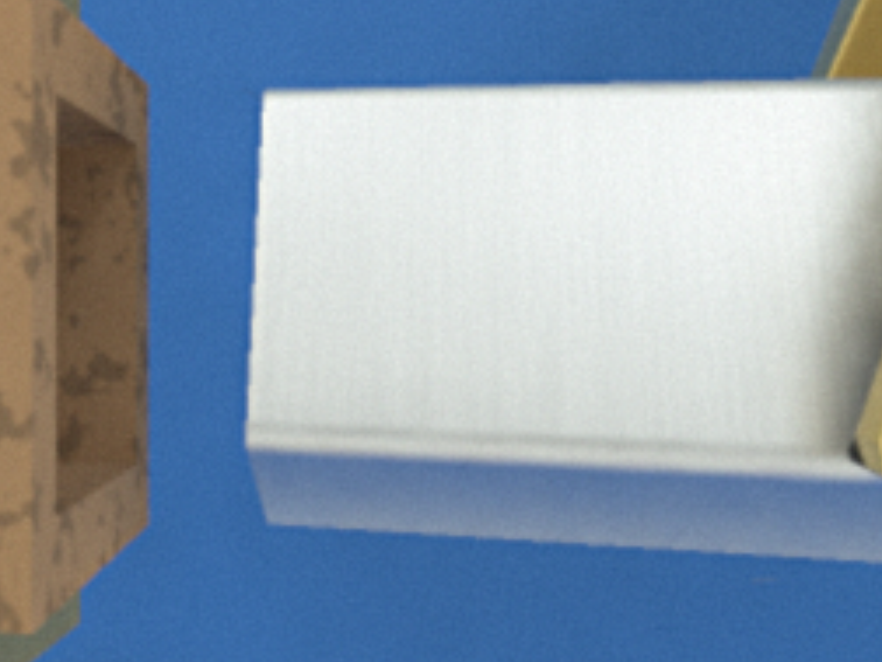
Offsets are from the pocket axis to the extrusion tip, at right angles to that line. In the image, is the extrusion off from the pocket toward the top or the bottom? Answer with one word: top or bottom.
bottom

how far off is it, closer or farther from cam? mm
farther, 6 mm
